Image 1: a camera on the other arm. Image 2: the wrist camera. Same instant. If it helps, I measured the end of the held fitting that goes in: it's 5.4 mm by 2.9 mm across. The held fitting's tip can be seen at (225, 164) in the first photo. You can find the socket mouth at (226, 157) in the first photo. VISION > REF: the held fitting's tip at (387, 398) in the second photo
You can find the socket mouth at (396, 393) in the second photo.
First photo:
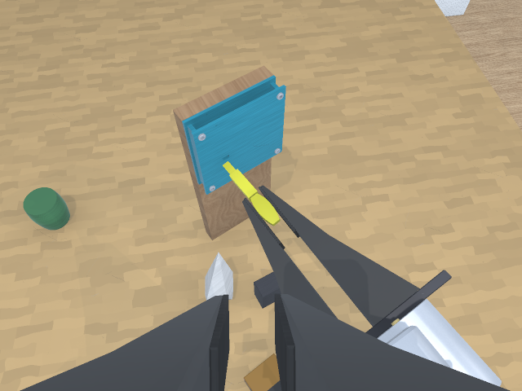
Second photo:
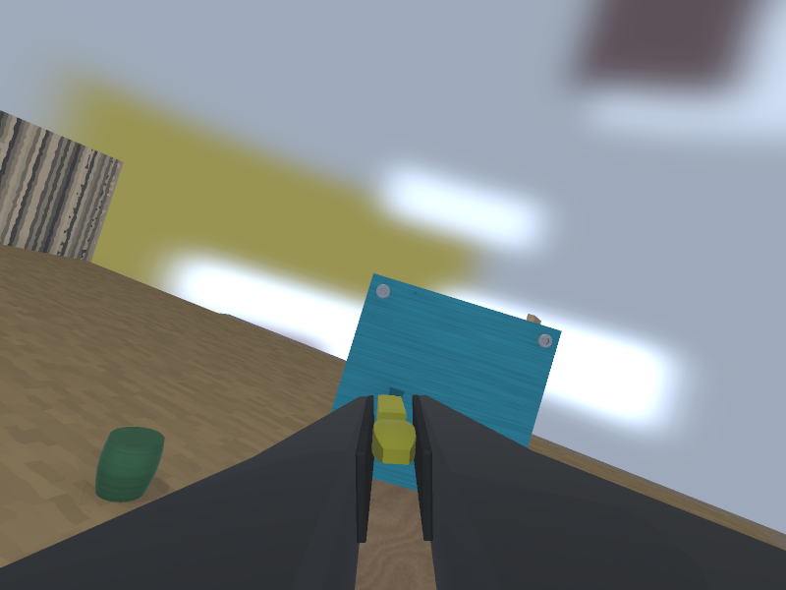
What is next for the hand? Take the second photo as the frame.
Tilt the held fitting's back end 2° down in the image, pivoting on its tip. Turn it 13° clockwise, as seen from its back end. Move the held fitting 0.003 m right and 0.001 m up in the image. Then guide it straight in.
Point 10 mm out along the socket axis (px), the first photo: (233, 166)
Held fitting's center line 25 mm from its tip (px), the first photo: (244, 185)
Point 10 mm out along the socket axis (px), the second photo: (397, 400)
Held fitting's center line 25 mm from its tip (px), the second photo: (390, 415)
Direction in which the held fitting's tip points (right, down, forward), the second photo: [-0.07, 0.05, 1.00]
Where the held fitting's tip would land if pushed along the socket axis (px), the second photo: (387, 396)
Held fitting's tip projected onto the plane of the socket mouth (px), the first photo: (223, 161)
